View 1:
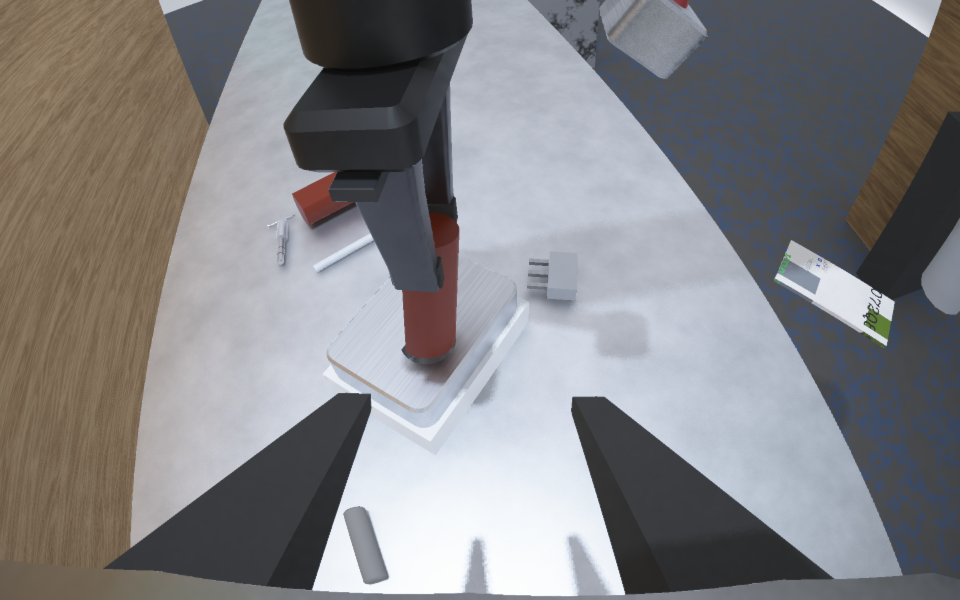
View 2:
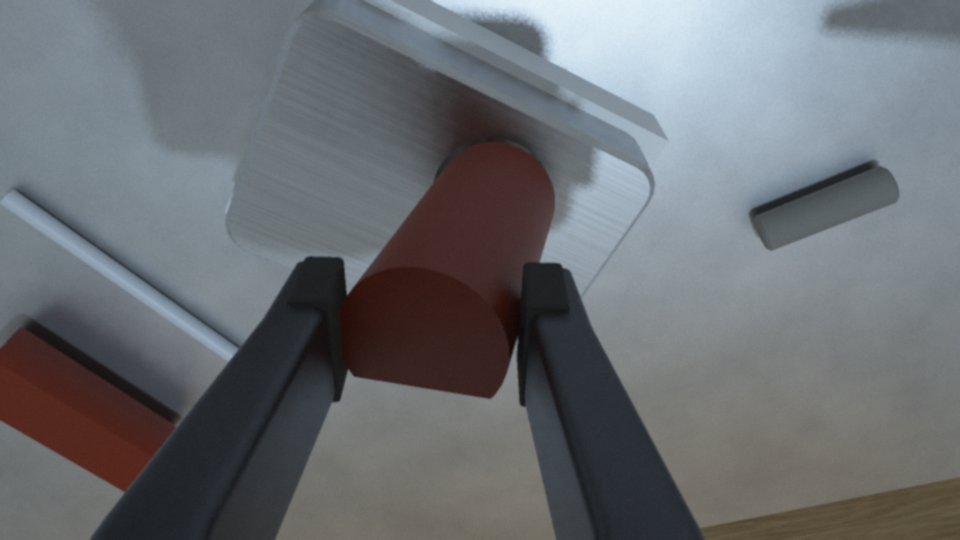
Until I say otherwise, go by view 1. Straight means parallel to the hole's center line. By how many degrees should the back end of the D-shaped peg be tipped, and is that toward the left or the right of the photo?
9°, toward the left.
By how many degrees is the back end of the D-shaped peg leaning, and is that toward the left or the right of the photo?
9°, toward the right.
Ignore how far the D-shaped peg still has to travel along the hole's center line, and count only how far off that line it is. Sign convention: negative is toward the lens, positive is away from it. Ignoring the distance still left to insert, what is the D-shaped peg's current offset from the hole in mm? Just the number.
-1.3
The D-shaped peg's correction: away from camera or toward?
Away from the camera.
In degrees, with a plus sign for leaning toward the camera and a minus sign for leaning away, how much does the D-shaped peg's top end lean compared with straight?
-9°
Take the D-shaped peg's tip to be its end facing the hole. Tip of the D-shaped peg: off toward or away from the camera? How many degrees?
Toward, 9°
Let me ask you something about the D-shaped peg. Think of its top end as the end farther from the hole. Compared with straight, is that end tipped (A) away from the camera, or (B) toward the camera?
A
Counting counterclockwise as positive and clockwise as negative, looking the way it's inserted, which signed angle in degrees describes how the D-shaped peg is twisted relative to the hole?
25°
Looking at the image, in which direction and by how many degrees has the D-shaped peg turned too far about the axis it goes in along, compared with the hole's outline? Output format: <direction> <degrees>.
counterclockwise 25
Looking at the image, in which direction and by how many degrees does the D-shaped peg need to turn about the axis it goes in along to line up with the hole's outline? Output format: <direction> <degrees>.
clockwise 25
